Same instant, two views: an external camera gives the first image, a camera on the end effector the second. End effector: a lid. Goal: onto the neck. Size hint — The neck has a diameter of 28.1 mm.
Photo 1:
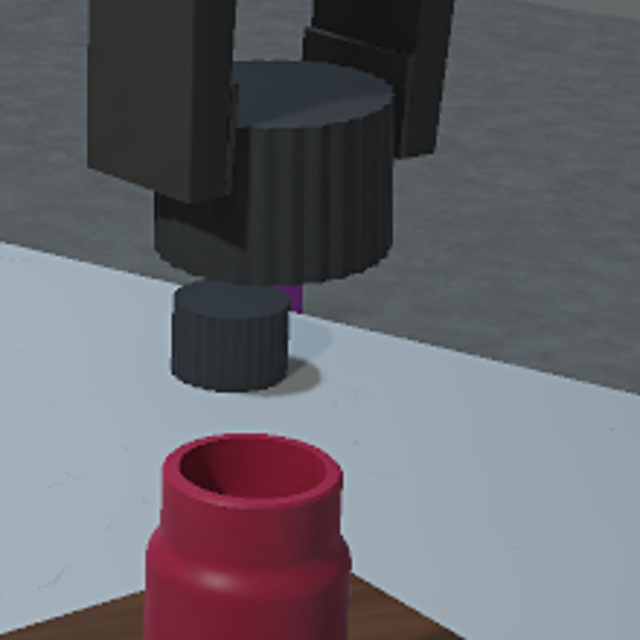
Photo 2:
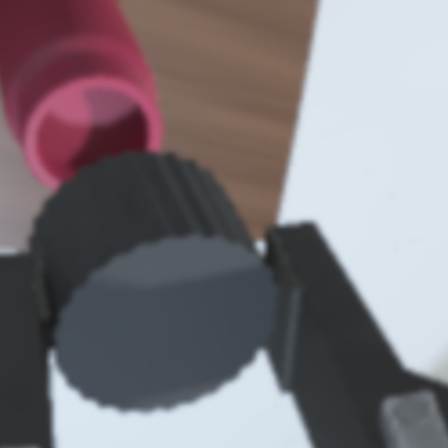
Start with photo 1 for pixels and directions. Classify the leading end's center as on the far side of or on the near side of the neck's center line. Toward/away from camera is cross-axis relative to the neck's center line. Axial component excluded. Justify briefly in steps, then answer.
Photo 1: leading end at [273, 244], neck at [252, 467]
Photo 2: leading end at [130, 239], neck at [93, 139]
Let g be the gap along the axis, d the offset away from photo 1's camera, and s the offset to the right in photo 1
s ≈ 1.5 mm
In photo 1 it looks 33.3 mm out along the axis: 0.91 g + 0.41 d = 33.3
In photo 2 it looks 0.5 mm across the axis (right is positive): -0.87 d - 0.49 s = 0.5
Solving: g = 37.2 mm, d = -1.4 mm
Answer: Near side
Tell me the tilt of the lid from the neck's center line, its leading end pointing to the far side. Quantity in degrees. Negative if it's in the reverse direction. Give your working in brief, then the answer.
Leading end at [273, 244]
20 mm back along its center line: [273, 115]
If it were straight, that would be at [279, 114]
The difference has a component of 0.8 px to the near side
At about 1.87 px/mm, that's 0.8 / 1.87 = 0.4 mm
Its rear end leans asin(0.4 / 20) = 1° that way, so its leading end points to the far side
Answer: 1
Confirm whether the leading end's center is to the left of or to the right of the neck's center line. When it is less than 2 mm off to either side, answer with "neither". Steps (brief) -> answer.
Leading end at [273, 244], neck at [252, 467]
Gap along the axis ≈ 37.1 mm
Pushed straight on, it lands at [262, 471]
Its miss has a component of 9.9 px right
Scale that way ≈ 6.49 px/mm
Offset = 9.9 / 6.49 = 1.5 mm
Answer: neither
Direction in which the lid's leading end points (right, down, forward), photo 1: [0.01, 0.94, 0.35]
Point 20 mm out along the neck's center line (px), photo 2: [112, 194]
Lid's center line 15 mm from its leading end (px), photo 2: [154, 295]
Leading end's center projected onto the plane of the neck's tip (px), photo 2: [92, 130]
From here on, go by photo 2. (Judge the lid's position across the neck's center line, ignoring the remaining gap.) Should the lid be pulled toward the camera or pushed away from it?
pushed
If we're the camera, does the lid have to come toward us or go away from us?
away from us
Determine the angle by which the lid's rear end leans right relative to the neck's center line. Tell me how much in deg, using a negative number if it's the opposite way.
2
